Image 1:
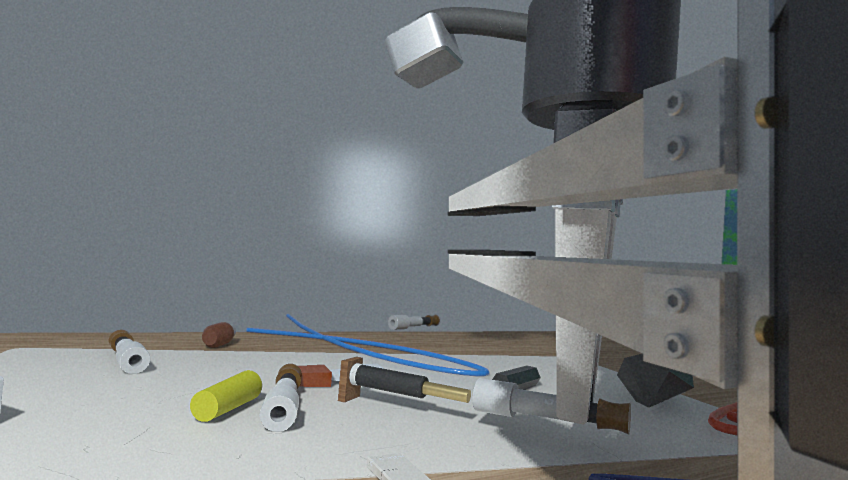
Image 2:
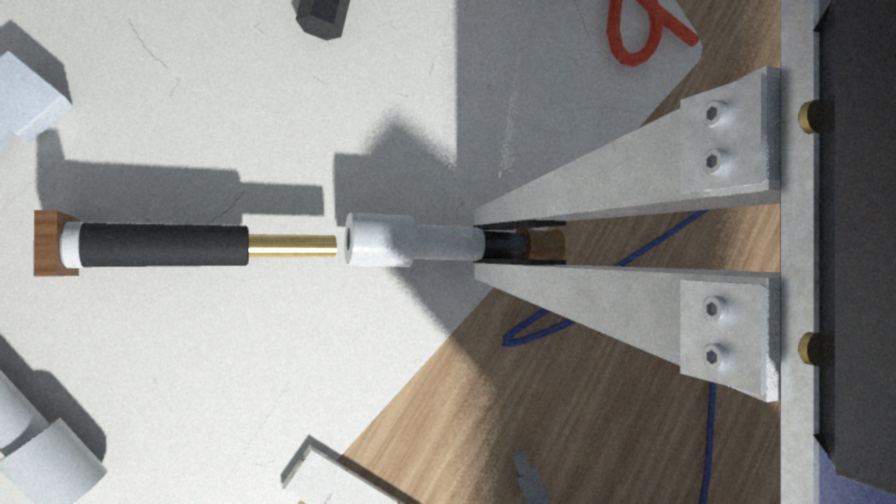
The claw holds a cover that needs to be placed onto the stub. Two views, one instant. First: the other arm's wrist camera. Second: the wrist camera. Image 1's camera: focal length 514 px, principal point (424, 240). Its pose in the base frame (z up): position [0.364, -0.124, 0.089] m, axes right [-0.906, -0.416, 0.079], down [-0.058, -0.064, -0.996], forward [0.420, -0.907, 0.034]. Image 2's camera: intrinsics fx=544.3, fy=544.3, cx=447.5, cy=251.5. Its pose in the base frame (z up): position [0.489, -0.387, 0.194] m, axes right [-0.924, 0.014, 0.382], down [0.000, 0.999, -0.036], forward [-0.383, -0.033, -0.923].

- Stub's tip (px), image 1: (468, 396)
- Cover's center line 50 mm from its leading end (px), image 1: (571, 409)
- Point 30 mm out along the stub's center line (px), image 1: (523, 406)
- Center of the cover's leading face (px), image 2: (348, 238)
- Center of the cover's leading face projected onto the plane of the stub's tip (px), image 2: (335, 238)
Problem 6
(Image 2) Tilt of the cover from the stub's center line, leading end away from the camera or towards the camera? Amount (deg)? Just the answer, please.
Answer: Away, 2.4 degrees
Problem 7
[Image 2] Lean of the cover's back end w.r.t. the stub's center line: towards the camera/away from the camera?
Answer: Towards
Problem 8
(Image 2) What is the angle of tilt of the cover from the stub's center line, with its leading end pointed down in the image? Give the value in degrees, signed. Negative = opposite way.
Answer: -1.9
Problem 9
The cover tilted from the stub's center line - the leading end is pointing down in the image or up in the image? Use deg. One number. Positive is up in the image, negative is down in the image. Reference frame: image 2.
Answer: 1.9
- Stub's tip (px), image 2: (334, 246)
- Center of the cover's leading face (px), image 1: (477, 394)
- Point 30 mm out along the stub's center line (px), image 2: (421, 246)
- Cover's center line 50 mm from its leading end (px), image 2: (488, 244)
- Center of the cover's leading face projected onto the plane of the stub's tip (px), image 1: (470, 392)
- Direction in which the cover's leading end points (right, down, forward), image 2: [-0.94, -0.03, -0.34]
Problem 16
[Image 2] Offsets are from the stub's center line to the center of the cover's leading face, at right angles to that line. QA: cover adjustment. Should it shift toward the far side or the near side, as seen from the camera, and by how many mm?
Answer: Far side, 1.3 mm
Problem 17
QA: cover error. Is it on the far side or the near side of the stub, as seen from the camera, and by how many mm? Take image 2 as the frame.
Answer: Near side, 1.3 mm
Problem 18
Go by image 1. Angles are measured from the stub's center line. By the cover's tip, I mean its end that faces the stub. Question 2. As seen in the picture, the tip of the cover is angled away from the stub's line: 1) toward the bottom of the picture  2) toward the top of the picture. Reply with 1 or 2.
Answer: 1
